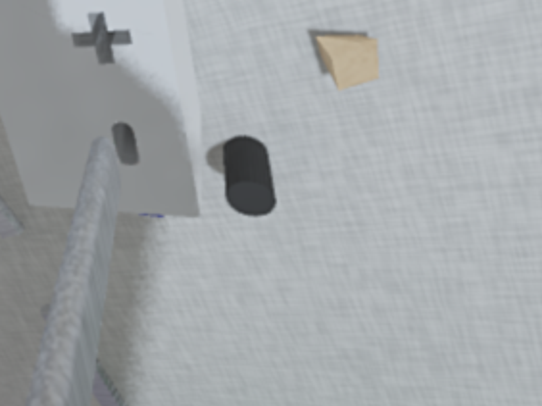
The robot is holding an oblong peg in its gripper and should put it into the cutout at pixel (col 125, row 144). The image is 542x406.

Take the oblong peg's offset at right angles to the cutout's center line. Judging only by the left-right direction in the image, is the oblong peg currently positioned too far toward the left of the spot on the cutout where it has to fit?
Yes
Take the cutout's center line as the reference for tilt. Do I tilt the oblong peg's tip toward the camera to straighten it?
Yes.
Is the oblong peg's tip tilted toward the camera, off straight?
No.
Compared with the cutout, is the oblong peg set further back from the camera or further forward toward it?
Further forward
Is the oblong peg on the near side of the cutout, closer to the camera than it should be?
Yes
